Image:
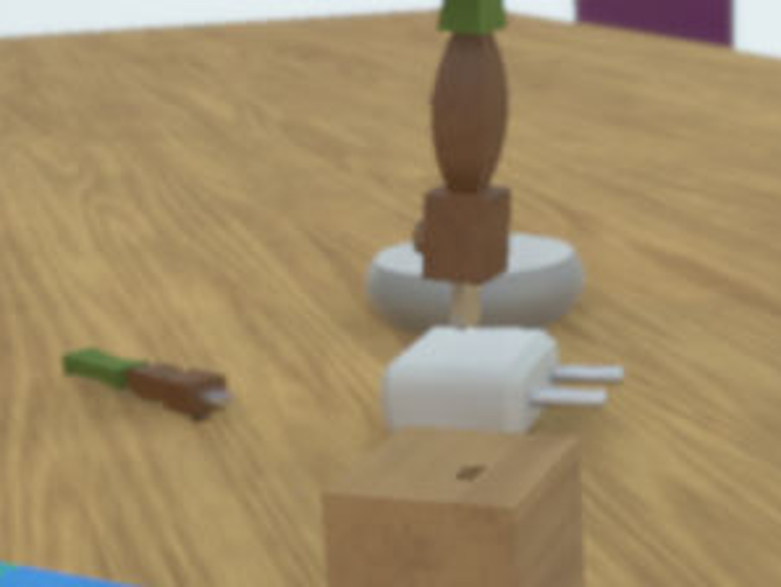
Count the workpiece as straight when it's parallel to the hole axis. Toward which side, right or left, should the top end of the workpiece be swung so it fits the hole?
left

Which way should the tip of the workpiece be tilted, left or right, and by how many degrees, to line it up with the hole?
Right, 4 degrees
